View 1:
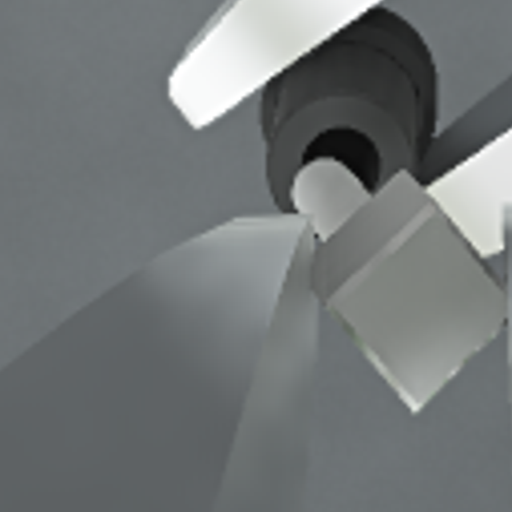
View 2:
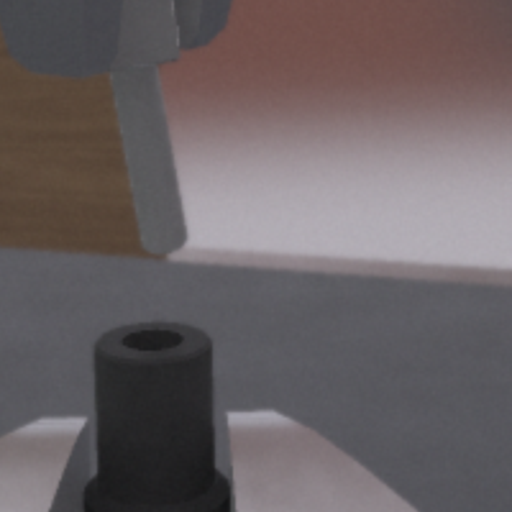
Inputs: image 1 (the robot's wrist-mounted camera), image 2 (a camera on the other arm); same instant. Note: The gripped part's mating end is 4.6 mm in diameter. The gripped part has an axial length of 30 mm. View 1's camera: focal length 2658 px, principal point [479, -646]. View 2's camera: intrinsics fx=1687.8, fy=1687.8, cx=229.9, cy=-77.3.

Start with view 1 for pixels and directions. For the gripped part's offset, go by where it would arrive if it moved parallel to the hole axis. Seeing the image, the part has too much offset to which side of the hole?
The left
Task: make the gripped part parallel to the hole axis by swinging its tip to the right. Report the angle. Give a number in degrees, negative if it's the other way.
15
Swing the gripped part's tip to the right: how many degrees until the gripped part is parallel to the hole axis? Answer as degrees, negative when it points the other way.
15
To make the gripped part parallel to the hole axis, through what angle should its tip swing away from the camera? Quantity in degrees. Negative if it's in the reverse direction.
-5
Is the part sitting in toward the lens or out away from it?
in
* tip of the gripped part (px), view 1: [322, 189]
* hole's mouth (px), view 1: [341, 166]
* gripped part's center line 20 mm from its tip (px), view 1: [387, 263]
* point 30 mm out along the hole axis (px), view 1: [322, 300]
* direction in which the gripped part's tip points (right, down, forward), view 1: [-0.28, 0.05, 0.96]
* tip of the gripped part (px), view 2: [165, 243]
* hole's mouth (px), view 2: [152, 340]
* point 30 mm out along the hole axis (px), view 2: [143, 42]
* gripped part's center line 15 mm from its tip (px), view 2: [140, 108]
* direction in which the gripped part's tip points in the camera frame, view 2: [0.15, 0.93, 0.33]
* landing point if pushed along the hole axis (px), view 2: [168, 339]
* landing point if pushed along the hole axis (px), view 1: [328, 151]
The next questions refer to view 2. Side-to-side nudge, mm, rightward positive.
-1.6 mm
